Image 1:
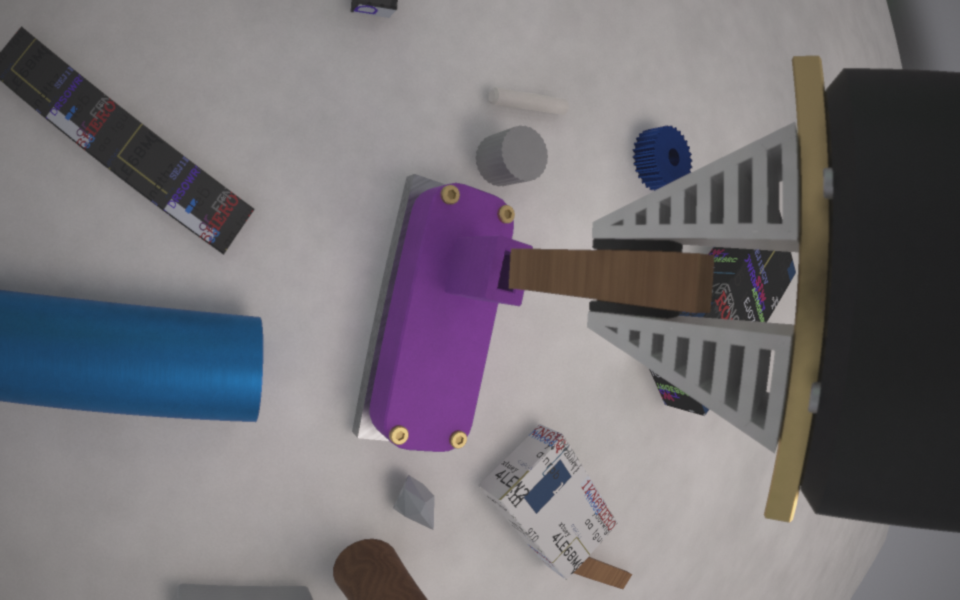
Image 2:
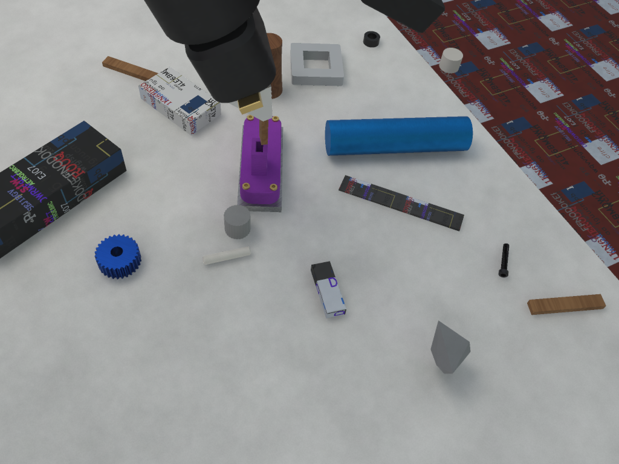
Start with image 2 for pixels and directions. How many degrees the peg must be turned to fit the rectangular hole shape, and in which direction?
11° clockwise
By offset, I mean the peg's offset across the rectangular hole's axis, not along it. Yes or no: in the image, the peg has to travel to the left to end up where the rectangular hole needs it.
Yes
